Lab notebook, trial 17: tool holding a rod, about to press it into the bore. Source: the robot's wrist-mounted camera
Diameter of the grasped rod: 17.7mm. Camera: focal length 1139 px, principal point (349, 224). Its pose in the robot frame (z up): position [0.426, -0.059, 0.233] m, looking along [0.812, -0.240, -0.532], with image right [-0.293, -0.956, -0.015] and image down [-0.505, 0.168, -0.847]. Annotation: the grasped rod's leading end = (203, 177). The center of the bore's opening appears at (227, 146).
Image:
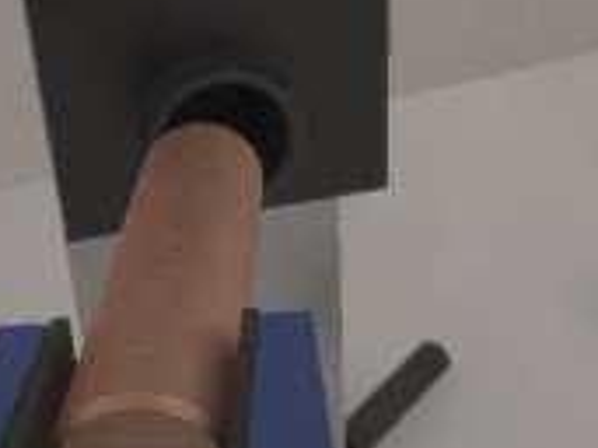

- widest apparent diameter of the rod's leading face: 106 px
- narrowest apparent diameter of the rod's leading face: 96 px
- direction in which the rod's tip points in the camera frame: [-0.04, -0.42, 0.91]
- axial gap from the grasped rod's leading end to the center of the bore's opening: 10.9 mm
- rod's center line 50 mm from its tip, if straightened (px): (287, 386)
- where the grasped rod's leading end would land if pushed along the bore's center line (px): (190, 144)
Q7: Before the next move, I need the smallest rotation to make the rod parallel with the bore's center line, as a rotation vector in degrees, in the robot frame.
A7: [0, -7, 15]
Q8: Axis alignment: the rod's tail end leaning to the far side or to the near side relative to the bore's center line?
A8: near side
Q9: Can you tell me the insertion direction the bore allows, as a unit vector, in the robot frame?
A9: [1.00, 0.00, 0.00]
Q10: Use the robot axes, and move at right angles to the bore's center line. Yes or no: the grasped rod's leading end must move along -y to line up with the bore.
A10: yes
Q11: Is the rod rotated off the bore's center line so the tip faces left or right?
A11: right
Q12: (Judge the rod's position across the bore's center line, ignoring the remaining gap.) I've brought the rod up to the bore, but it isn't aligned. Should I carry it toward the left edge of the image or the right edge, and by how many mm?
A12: The right edge, 5.1 mm
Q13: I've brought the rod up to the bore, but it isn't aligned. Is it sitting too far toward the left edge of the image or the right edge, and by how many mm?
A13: The left edge, 5.1 mm
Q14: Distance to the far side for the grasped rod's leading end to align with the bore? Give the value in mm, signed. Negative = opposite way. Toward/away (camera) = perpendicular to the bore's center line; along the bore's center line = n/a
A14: +2.9
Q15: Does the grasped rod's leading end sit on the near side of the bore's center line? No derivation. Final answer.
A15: yes
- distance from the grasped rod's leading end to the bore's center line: 5.9 mm
